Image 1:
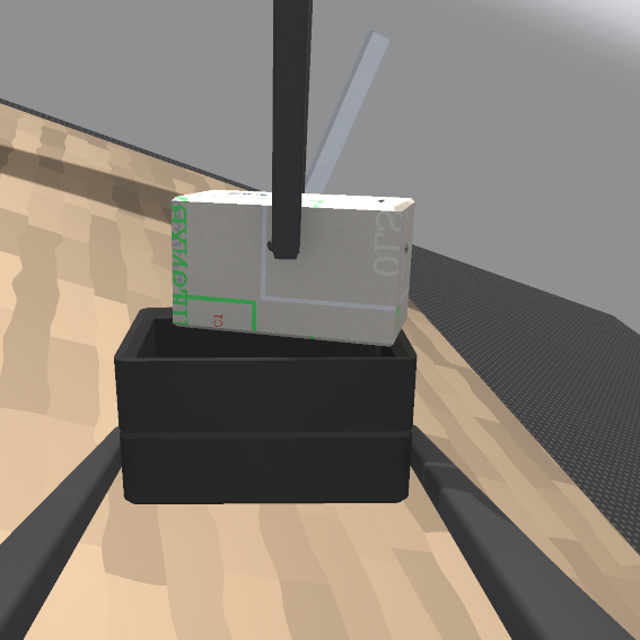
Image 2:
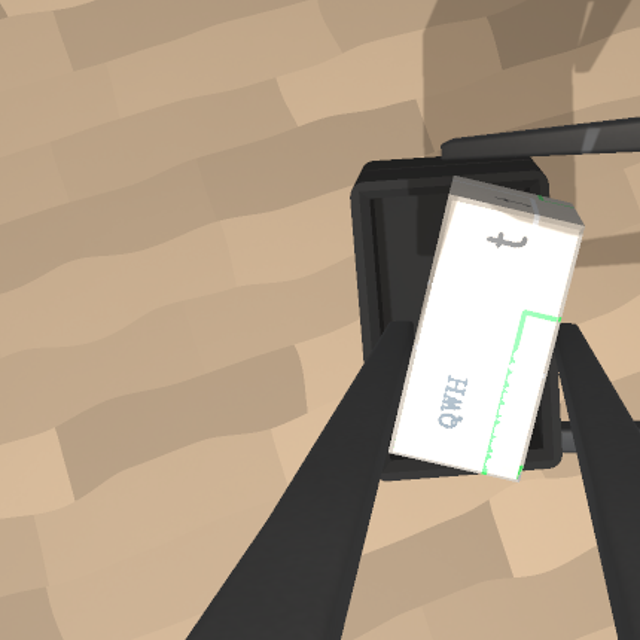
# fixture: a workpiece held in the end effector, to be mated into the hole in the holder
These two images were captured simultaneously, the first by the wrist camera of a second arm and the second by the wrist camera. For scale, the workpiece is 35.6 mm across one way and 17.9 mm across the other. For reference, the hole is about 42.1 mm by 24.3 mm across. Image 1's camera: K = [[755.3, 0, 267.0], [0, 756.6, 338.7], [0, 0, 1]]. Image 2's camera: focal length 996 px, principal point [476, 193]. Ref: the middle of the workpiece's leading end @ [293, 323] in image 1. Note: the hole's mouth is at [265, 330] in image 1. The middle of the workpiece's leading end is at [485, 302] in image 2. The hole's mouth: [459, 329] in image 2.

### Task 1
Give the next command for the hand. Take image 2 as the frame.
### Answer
Tilt the workpiece's rear end 3° to the right, pivoting on its leading end. Turn it 17° anticlockwise, as seen from its rear end. Move the workpiece 4.5 mm to the left and 4.3 mm away from the viewer. Then slide it straight in.
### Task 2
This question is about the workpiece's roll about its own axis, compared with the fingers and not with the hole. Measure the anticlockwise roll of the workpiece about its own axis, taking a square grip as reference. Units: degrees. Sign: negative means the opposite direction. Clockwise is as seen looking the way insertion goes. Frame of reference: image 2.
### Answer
-13
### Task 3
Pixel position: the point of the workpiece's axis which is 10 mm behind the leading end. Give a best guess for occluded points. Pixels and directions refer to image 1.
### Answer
[294, 264]
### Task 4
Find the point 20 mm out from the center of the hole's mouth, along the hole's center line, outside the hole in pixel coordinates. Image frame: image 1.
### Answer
[264, 215]
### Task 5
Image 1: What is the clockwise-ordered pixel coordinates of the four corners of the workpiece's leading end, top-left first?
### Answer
[177, 326], [213, 305], [402, 321], [389, 346]
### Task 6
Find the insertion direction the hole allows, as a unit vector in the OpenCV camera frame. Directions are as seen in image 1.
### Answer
[0.00, 0.95, 0.32]
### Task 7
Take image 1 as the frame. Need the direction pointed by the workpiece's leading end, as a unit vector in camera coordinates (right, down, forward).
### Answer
[-0.02, 0.96, 0.26]
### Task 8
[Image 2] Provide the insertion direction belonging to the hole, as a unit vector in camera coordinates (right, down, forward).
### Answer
[-0.05, -0.16, 0.99]
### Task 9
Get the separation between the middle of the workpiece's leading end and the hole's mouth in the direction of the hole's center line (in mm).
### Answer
2.5 mm
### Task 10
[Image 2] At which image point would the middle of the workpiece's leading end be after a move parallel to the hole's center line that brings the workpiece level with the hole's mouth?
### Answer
[484, 298]
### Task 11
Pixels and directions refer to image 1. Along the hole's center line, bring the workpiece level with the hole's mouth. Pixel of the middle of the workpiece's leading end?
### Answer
[293, 338]
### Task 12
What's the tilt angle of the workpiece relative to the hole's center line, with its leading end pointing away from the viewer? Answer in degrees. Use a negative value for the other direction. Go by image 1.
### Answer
-3
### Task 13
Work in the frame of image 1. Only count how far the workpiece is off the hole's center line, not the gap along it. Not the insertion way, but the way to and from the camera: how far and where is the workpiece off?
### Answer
4.1 mm too close to the camera
